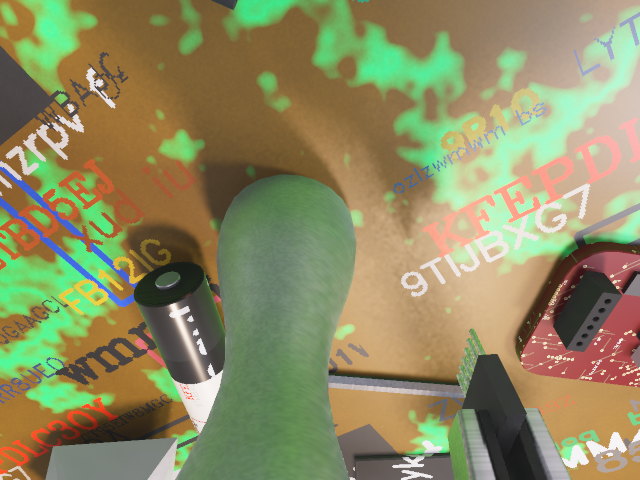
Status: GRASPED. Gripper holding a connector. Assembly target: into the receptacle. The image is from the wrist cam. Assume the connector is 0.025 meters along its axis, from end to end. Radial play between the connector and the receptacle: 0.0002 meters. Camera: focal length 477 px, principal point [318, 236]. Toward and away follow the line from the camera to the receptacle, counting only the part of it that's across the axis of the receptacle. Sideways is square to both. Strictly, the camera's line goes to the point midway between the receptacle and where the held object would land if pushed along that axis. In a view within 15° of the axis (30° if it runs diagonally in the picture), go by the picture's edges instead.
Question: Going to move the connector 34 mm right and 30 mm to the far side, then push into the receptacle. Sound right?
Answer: No. Swing the connector's rear end 3° left and 5° to the near side, pivoting on its leading end. Turn it 10° clockwise, as seen from its rear end. Then make that move, and guide it straight in.

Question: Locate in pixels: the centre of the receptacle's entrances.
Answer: [593, 323]

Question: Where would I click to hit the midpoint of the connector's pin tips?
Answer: [464, 353]

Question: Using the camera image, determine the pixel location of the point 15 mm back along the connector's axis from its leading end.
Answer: [486, 404]

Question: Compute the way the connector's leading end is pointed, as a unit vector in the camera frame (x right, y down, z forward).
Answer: [-0.09, -0.59, 0.80]

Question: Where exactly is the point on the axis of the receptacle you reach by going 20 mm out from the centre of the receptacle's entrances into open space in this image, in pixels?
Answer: [629, 376]

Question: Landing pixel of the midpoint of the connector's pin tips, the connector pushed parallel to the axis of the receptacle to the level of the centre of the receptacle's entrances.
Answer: [448, 305]
